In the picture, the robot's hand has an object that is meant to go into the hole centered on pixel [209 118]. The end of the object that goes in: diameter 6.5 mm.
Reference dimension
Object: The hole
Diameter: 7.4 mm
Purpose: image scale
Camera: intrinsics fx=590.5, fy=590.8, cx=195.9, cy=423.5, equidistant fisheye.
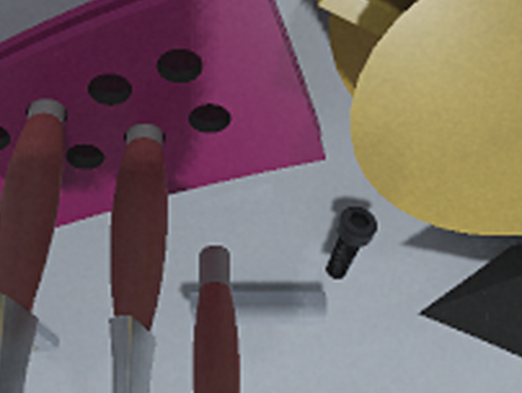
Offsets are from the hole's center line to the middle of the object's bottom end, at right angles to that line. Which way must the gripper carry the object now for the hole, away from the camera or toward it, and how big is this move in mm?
Toward the camera, 32.9 mm.
